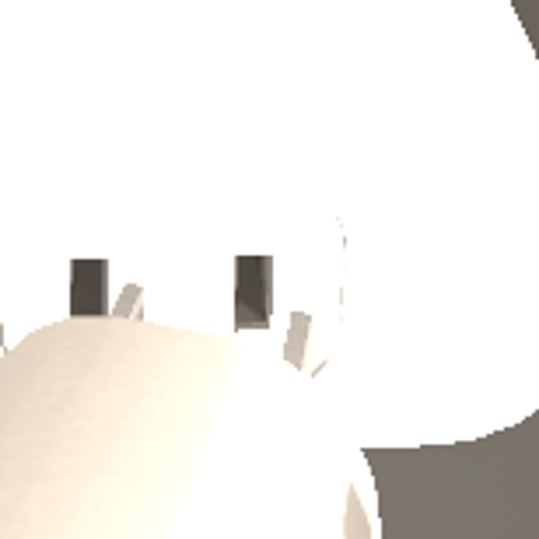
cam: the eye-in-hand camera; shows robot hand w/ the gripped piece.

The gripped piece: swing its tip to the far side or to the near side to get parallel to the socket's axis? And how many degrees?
28 degrees to the near side
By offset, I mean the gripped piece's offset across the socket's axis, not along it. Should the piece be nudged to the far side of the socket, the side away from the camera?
No
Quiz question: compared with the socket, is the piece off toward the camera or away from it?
Away from it
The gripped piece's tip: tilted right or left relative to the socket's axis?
Right
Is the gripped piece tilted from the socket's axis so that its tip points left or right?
Right
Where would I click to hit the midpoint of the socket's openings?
(171, 295)
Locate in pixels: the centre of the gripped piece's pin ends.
(216, 339)
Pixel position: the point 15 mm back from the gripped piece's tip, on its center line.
(180, 449)
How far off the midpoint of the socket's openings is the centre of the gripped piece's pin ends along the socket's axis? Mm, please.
3 mm
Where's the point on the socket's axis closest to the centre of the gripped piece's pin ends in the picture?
(174, 332)
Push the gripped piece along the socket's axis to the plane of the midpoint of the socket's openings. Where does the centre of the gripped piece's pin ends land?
(211, 302)
